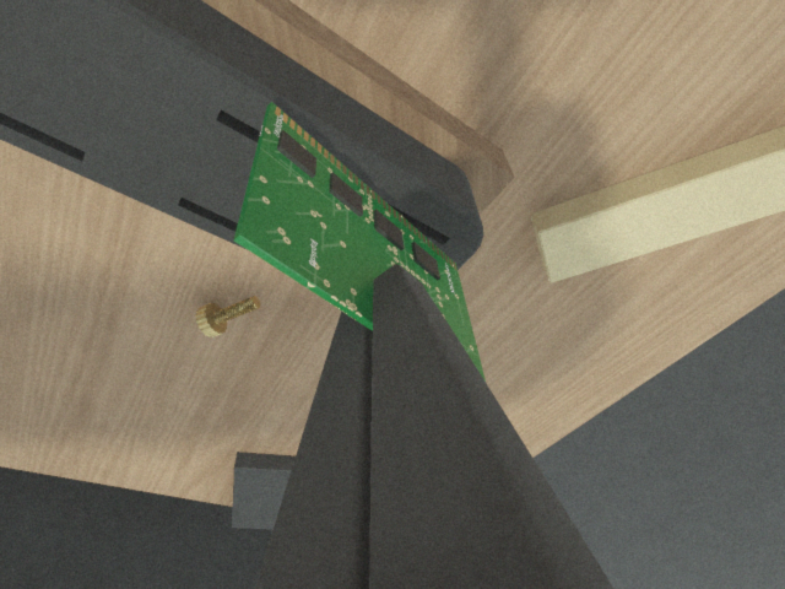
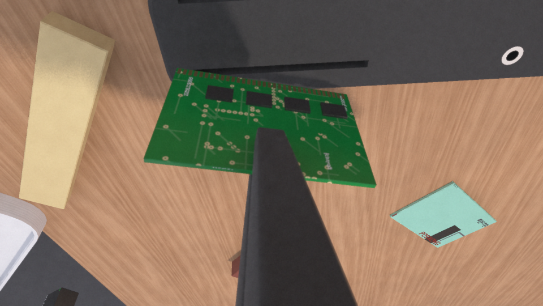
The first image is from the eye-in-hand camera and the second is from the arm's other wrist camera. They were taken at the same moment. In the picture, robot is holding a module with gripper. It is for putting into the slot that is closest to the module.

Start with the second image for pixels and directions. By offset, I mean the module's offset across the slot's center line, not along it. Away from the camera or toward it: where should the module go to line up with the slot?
Toward it
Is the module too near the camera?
No
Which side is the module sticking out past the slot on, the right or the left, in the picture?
left
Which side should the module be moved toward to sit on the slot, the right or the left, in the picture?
right
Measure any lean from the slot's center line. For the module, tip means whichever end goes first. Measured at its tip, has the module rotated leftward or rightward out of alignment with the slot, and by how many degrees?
Rightward, 2°
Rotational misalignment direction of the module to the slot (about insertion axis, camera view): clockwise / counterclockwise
clockwise
